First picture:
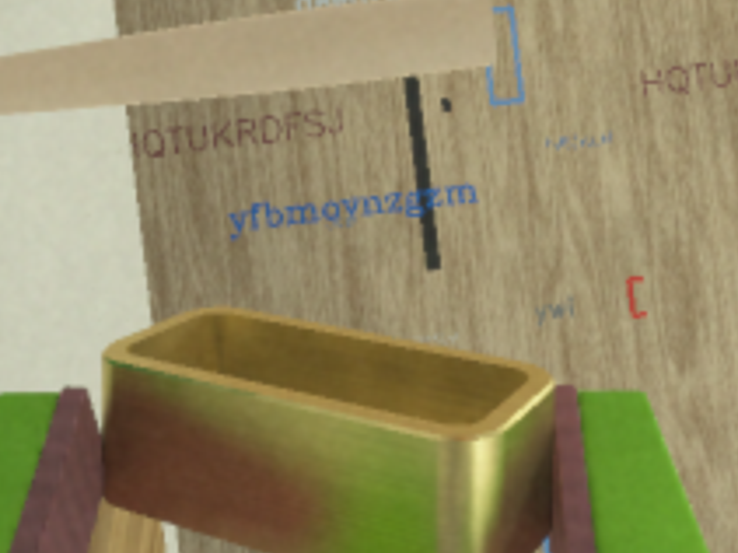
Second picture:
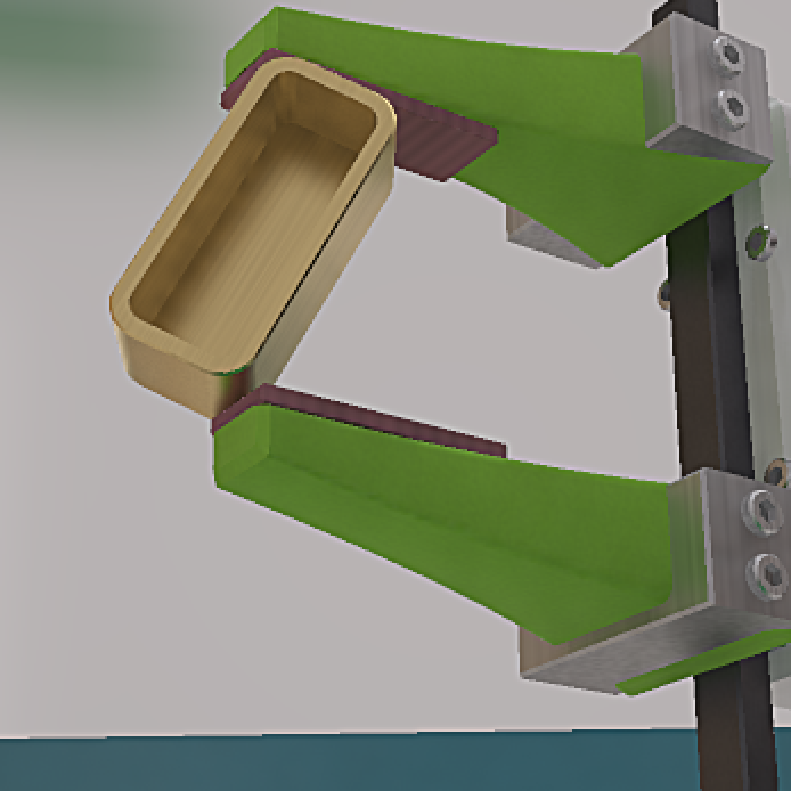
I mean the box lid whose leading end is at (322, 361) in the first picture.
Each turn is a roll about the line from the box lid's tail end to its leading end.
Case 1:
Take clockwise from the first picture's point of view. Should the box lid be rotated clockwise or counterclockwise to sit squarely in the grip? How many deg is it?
Counterclockwise, 28°
